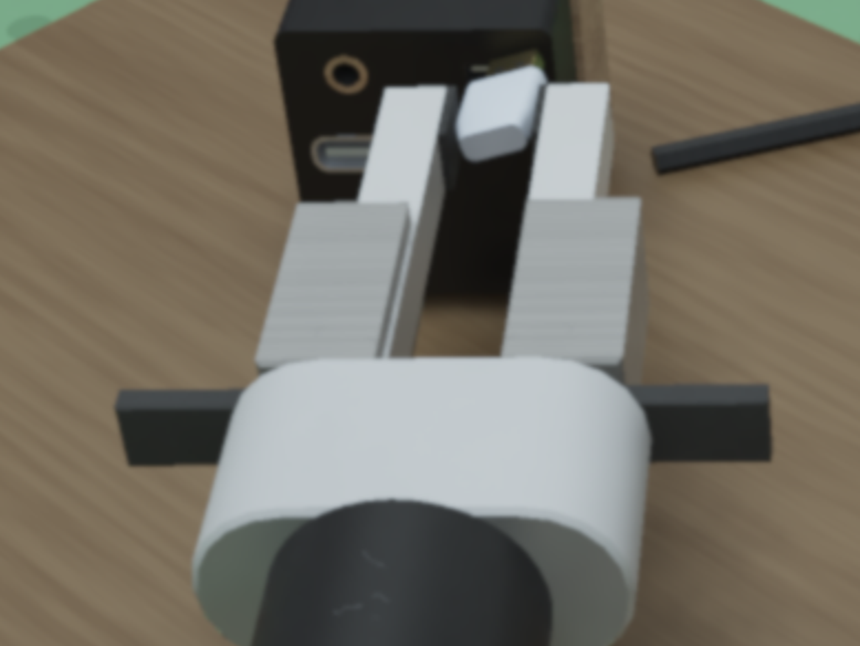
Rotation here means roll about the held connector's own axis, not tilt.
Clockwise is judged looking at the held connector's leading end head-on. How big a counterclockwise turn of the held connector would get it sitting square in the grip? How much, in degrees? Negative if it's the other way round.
17
